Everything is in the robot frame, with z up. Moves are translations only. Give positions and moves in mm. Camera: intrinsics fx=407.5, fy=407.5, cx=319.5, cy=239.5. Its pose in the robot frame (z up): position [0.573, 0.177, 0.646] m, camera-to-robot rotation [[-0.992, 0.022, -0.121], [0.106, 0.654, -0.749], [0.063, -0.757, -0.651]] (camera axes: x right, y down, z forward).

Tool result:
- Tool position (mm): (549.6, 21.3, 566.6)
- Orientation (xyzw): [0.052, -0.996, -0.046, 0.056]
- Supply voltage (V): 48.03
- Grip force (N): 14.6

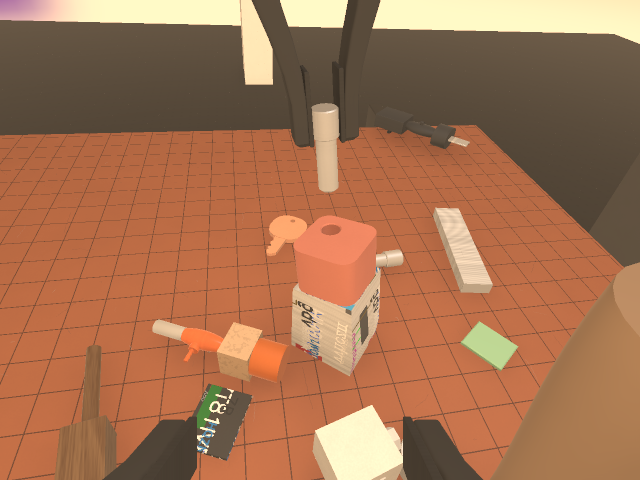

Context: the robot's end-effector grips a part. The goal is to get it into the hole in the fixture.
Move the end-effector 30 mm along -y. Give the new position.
(549.6, -8.7, 566.6)

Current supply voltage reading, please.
48.03 V
